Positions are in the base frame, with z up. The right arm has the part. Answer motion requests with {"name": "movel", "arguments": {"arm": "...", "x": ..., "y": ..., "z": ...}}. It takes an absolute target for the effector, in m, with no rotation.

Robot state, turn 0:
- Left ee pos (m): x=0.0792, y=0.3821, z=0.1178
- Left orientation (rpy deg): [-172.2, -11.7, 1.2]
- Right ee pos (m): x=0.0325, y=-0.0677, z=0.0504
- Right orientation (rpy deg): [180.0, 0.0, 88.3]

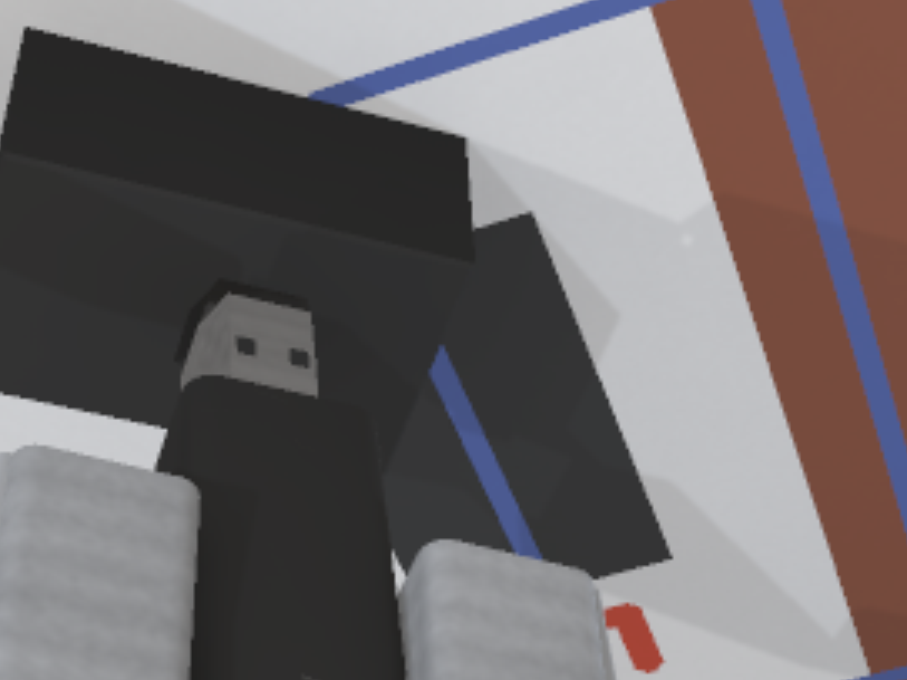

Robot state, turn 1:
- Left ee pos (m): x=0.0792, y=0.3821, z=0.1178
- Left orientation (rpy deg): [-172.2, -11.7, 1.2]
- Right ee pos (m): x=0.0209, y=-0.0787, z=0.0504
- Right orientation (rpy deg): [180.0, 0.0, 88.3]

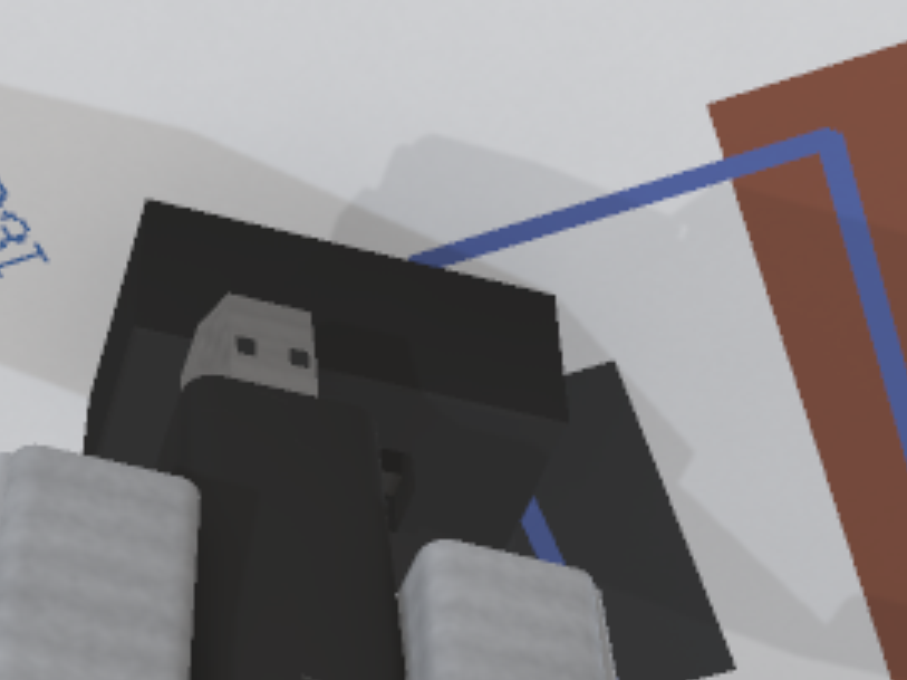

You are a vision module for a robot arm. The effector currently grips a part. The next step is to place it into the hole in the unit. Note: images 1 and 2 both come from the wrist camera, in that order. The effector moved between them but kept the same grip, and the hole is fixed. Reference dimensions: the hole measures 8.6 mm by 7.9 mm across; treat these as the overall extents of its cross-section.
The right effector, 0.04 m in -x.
{"name": "movel", "arguments": {"arm": "right", "x": -0.0191, "y": -0.0787, "z": 0.0504}}

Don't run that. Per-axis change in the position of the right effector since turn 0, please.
x=-0.0116, y=-0.0110, z=0.0000

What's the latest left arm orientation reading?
[-172.2, -11.7, 1.2]
